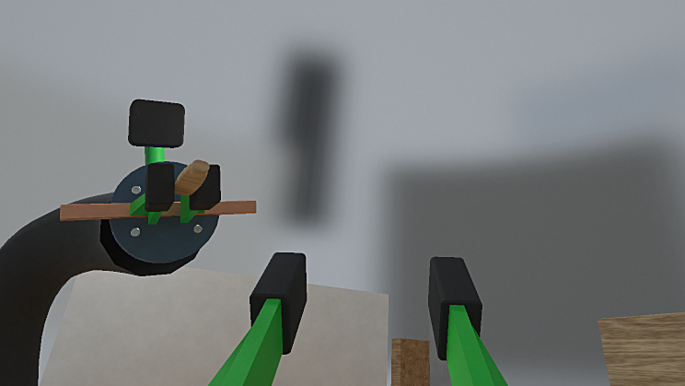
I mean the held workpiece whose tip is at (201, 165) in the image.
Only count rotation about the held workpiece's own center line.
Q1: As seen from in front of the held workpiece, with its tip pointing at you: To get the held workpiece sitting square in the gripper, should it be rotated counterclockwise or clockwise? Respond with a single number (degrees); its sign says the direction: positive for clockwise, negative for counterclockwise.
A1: -15.1
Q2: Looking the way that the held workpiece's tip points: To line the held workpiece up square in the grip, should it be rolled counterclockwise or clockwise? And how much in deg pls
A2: 15.1 deg clockwise
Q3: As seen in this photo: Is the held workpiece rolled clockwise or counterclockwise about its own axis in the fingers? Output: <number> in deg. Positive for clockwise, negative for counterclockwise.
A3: 15.1
